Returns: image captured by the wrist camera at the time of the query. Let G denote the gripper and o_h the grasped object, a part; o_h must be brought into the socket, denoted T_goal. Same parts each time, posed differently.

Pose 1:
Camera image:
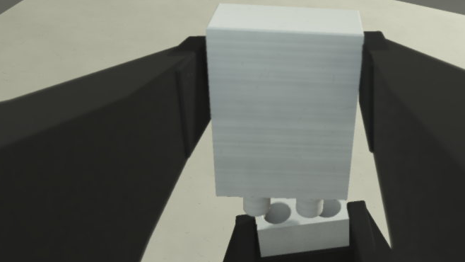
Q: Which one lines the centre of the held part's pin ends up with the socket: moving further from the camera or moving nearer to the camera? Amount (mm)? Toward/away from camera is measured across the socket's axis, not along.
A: 3 mm further
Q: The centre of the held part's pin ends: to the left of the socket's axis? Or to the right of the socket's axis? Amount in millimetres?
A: 6 mm left
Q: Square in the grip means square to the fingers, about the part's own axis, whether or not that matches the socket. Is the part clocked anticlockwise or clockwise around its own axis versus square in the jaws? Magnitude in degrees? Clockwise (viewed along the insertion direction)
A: 0 degrees
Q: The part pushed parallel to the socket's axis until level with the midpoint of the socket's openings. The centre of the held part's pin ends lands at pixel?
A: (284, 219)
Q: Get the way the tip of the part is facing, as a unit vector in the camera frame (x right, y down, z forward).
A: [-0.06, 0.88, 0.47]

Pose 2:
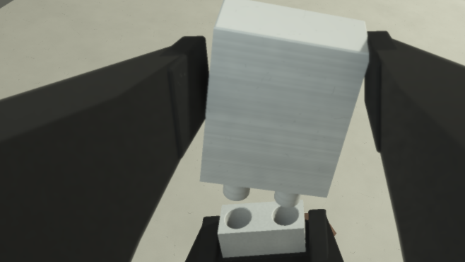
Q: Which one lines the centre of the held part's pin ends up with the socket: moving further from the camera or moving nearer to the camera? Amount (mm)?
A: 5 mm further
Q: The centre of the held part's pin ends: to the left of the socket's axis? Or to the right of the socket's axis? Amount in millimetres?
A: 1 mm right
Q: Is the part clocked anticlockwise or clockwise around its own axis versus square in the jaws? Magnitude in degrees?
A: 0 degrees
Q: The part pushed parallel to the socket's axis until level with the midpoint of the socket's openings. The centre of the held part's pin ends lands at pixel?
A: (265, 226)
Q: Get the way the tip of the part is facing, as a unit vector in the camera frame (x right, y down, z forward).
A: [-0.21, 0.80, 0.56]

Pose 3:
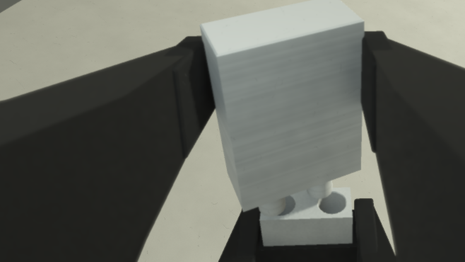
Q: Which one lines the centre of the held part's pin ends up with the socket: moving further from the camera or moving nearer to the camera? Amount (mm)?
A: 1 mm nearer
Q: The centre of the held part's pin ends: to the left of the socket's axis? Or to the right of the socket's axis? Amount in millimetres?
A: 3 mm left
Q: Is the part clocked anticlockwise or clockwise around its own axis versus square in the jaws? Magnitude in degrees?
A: 24 degrees anticlockwise
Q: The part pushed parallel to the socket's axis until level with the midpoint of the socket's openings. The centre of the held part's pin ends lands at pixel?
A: (296, 201)
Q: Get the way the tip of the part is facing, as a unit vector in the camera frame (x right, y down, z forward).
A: [0.02, 0.83, 0.56]

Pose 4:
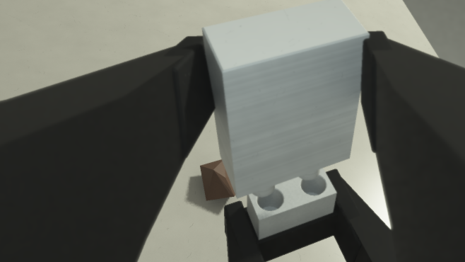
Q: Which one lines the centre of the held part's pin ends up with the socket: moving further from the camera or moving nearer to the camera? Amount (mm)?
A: 1 mm further
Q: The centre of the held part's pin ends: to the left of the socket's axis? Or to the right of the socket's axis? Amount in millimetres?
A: 3 mm left
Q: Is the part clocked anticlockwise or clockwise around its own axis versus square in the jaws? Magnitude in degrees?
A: 24 degrees anticlockwise
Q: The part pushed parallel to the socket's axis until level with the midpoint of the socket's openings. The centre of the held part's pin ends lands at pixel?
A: (284, 194)
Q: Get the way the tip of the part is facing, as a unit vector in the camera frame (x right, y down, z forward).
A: [-0.07, 0.71, 0.70]

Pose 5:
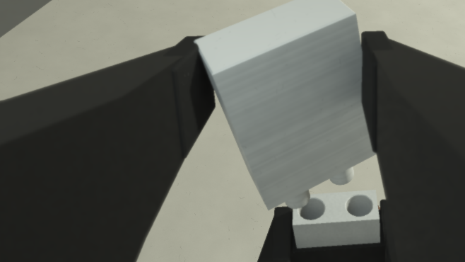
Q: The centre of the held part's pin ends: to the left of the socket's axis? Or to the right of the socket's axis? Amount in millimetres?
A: 4 mm left
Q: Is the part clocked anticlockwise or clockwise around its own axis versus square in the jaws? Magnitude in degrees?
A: 26 degrees anticlockwise
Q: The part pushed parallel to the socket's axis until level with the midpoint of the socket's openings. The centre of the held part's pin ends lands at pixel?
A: (322, 208)
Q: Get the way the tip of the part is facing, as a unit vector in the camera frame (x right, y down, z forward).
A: [0.17, 0.76, 0.62]

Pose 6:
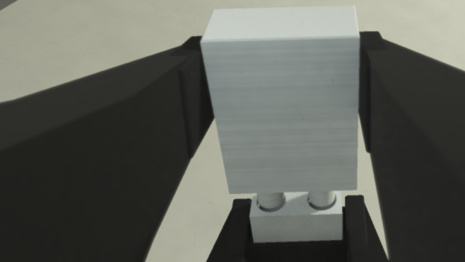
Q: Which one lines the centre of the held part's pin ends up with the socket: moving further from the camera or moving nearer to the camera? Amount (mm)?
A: 0 mm
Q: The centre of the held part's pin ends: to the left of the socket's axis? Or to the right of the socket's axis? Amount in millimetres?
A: 0 mm
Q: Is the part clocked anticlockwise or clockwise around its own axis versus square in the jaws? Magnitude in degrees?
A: 0 degrees
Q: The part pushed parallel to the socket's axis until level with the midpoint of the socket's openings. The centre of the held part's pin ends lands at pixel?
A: (296, 199)
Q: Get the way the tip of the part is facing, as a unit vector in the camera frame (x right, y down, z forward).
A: [0.02, 0.83, 0.56]

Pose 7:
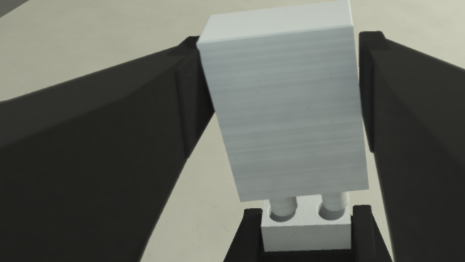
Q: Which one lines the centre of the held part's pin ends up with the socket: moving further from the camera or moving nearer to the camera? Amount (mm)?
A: 5 mm further
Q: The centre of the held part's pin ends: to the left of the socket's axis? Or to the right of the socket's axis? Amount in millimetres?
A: 1 mm right
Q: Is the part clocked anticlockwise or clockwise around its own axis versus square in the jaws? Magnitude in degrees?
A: 0 degrees
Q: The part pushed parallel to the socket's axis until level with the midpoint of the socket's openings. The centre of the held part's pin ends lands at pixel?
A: (311, 221)
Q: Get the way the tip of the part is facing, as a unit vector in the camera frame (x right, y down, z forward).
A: [0.11, 0.86, 0.50]

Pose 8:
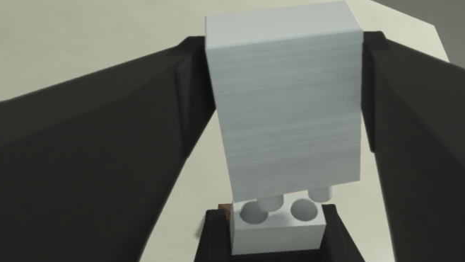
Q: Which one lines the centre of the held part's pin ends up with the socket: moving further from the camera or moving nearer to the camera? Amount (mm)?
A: 2 mm nearer
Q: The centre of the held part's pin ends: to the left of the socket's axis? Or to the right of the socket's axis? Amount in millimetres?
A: 5 mm right
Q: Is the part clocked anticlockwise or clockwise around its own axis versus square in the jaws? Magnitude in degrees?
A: 11 degrees anticlockwise
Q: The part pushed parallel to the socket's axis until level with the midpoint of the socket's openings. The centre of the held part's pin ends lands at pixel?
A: (293, 208)
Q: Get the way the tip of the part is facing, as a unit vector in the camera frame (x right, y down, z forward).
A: [0.02, 0.83, 0.56]
